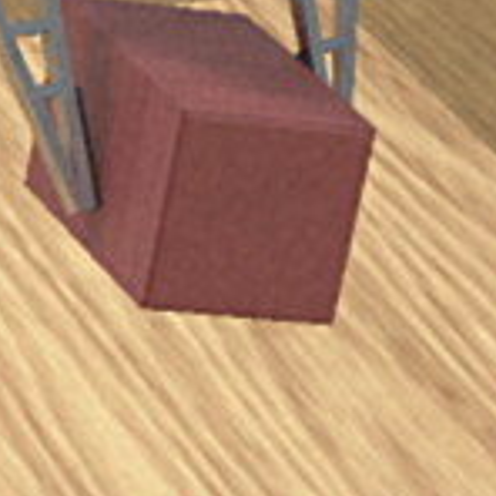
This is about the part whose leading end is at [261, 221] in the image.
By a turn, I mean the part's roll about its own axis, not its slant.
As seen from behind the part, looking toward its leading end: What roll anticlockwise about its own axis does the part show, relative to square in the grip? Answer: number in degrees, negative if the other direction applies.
15
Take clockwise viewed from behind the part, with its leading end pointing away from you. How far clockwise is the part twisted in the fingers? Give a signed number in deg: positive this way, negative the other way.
-15
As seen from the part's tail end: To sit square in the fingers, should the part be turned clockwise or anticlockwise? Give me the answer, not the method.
clockwise
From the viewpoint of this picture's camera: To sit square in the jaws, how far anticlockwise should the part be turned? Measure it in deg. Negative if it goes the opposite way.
15
